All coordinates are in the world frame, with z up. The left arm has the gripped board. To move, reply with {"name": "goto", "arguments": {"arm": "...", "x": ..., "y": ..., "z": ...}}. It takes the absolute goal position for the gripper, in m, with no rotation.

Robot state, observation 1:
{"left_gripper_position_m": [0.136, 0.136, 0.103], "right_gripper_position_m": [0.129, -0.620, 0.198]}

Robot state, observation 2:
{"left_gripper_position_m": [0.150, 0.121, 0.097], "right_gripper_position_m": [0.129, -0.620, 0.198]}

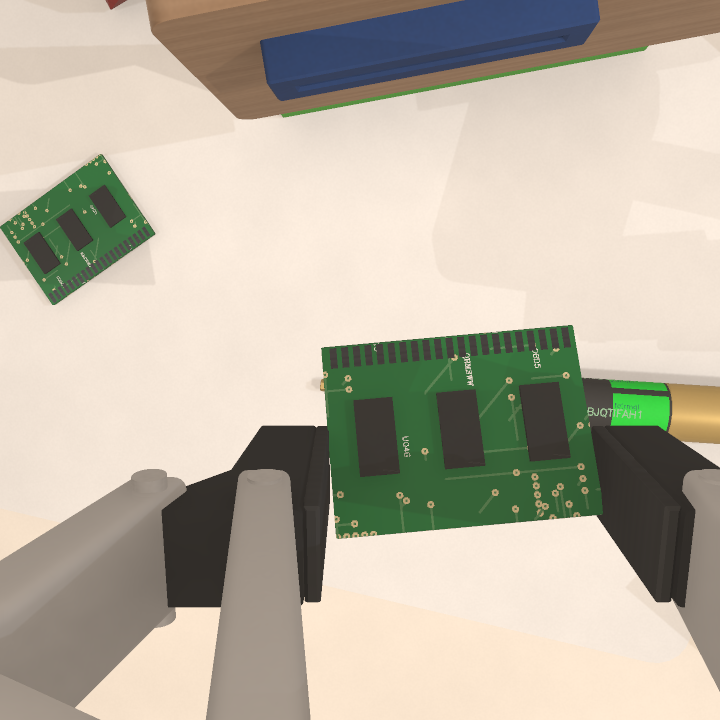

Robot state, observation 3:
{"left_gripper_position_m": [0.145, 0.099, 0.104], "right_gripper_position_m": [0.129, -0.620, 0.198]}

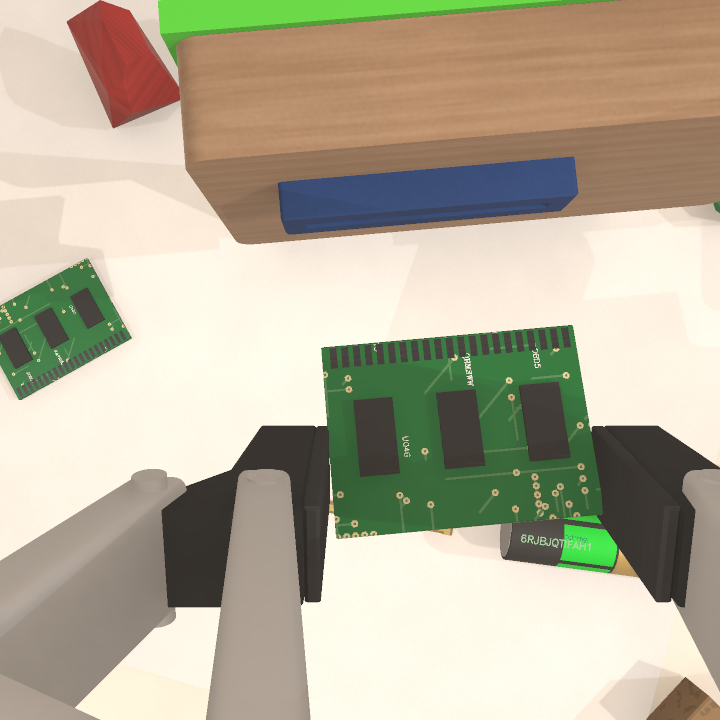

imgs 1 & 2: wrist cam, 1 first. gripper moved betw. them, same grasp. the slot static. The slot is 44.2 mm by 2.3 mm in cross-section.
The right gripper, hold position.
{"name": "goto", "arguments": {"arm": "right", "x": 0.129, "y": -0.620, "z": 0.198}}

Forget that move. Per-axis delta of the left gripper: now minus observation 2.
[-0.005, -0.022, 0.007]

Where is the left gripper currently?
[0.145, 0.099, 0.104]
